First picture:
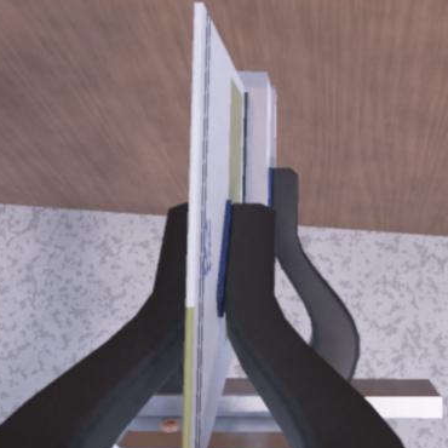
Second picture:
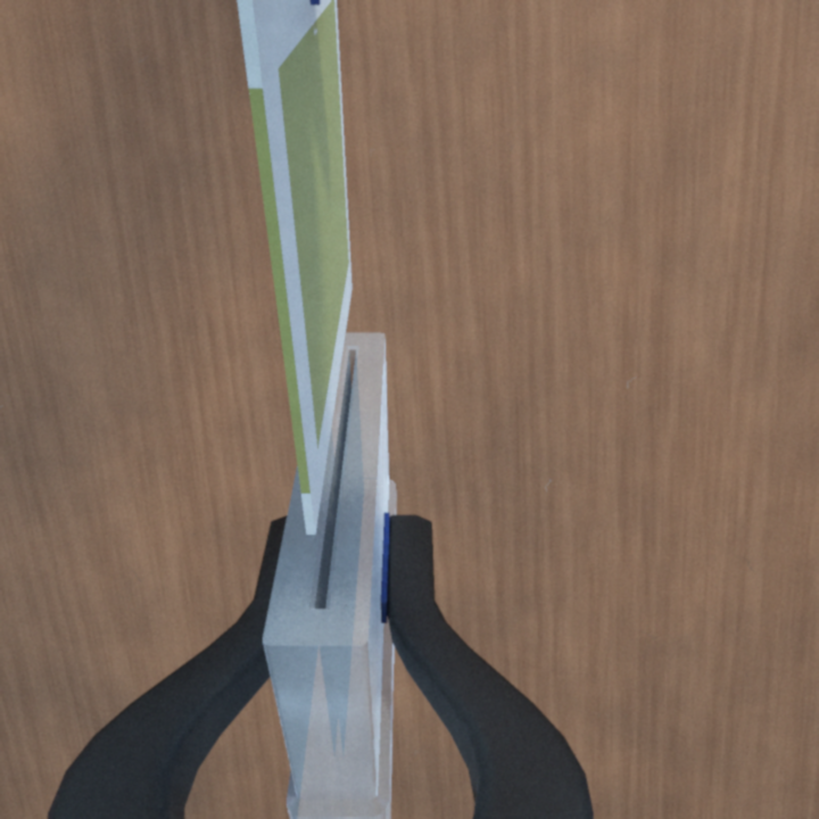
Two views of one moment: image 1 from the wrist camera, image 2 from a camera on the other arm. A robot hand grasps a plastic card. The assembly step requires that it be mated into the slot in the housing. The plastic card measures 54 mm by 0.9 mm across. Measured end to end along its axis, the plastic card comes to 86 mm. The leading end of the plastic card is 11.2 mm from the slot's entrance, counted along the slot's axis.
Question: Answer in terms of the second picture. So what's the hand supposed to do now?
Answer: It's lined up and straight, so guide it straight in.
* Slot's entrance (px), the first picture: (242, 203)
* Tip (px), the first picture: (239, 206)
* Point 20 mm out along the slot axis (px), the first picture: (237, 208)
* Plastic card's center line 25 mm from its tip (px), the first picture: (232, 213)
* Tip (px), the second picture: (334, 383)
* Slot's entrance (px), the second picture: (339, 447)
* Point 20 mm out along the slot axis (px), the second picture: (330, 324)
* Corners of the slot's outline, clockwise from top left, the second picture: (348, 350), (355, 350), (326, 598), (314, 598)
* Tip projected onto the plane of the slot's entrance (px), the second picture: (340, 448)
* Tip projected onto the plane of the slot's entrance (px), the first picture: (242, 204)
